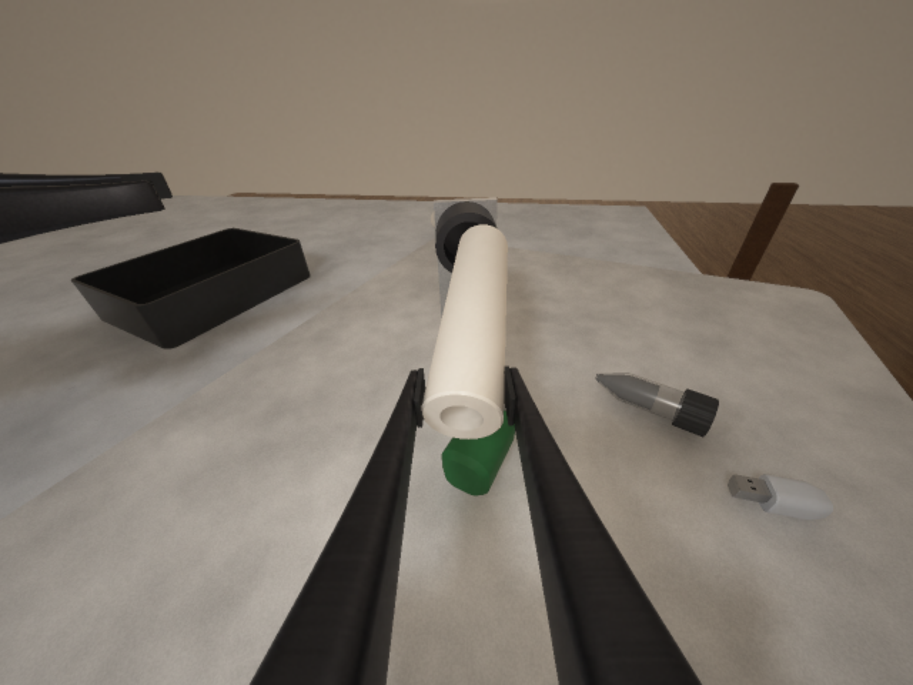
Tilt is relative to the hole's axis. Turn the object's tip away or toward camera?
away
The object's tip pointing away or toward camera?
toward
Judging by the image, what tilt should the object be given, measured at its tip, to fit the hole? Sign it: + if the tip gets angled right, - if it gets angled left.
-10°
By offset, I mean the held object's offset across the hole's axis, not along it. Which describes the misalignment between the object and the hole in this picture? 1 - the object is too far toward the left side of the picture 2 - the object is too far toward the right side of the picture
2
